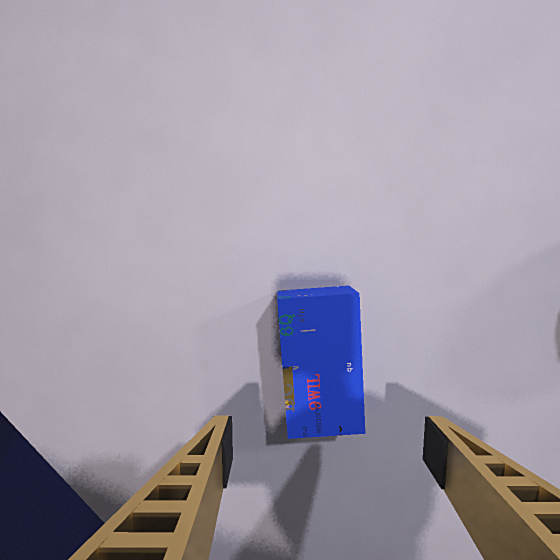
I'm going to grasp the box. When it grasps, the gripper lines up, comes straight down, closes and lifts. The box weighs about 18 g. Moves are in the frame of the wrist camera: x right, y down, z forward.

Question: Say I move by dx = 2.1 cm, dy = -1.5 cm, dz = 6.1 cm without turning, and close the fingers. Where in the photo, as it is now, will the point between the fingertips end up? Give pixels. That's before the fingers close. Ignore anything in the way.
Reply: (350, 357)

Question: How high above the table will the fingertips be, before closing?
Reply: 1.0 cm

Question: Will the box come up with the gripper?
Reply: No
